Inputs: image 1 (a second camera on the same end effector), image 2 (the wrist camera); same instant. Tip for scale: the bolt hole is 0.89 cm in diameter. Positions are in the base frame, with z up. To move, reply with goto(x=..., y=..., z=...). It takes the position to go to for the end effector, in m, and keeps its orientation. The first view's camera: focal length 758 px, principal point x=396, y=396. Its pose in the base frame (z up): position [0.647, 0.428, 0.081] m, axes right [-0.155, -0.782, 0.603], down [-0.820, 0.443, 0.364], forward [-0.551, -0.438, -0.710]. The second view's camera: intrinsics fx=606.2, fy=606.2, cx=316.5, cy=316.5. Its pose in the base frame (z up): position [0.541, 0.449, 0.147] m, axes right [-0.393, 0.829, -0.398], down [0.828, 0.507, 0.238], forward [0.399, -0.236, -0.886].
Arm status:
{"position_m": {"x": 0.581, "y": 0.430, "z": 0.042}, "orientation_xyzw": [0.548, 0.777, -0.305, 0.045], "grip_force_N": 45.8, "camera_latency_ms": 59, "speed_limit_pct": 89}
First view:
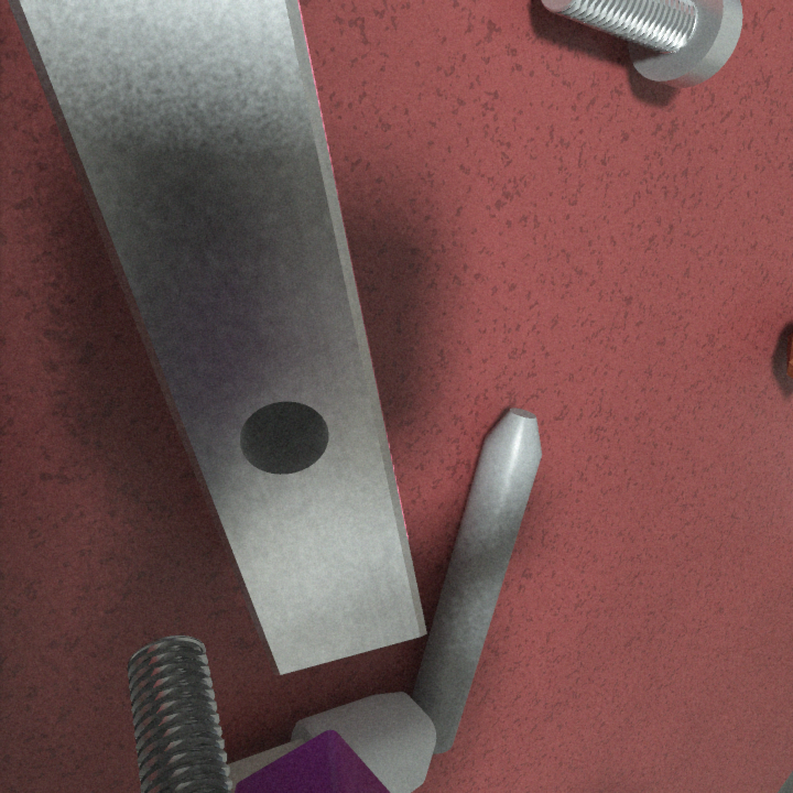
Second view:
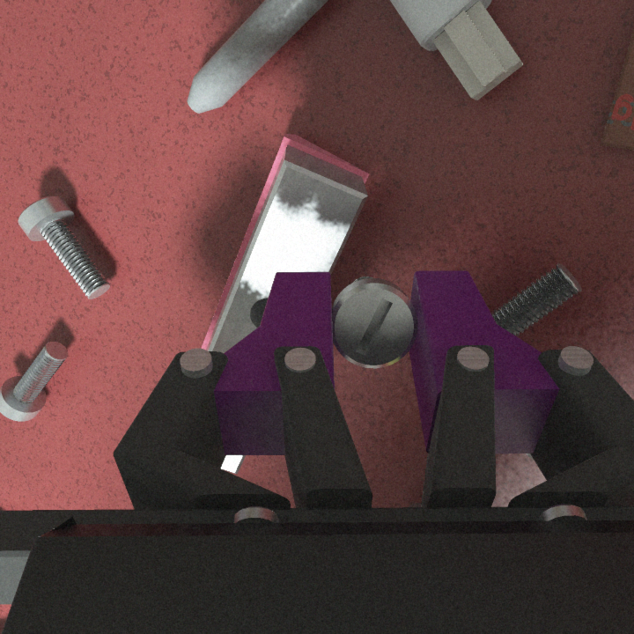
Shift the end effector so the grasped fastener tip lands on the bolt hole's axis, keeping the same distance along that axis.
goto(x=0.598, y=0.415, z=0.050)

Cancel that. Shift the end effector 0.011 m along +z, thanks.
goto(x=0.581, y=0.430, z=0.053)
